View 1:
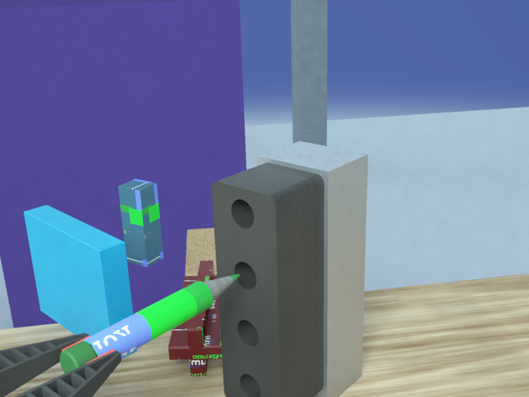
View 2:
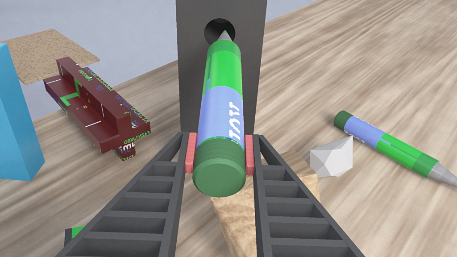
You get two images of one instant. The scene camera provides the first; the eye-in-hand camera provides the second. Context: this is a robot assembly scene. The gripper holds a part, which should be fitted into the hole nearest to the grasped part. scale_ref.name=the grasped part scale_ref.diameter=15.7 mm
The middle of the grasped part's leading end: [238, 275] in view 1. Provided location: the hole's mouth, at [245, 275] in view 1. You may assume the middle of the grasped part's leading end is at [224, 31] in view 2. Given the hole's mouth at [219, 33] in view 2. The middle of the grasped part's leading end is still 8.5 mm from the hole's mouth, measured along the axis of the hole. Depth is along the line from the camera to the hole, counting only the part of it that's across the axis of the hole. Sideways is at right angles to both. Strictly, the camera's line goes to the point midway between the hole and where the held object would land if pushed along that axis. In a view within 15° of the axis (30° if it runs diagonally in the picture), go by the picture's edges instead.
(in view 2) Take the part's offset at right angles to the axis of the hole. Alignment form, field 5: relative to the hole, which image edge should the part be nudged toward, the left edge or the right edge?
Left edge

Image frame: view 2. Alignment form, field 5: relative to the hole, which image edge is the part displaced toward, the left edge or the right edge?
Right edge

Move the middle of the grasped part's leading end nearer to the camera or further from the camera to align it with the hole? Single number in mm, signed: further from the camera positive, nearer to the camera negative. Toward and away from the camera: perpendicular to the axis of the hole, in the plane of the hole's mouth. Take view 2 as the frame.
4.7

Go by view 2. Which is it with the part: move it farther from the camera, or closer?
Move it farther from the camera, 4.7 mm.

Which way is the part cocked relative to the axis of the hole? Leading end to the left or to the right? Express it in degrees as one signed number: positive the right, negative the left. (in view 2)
0
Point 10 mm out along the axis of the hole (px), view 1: [233, 282]
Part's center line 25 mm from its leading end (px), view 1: [207, 292]
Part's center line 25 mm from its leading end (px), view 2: [224, 52]
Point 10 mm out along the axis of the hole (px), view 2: [219, 41]
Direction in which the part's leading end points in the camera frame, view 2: [0.01, -0.59, 0.81]
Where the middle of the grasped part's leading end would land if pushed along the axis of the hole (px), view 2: [225, 25]
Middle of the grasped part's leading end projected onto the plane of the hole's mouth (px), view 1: [248, 269]
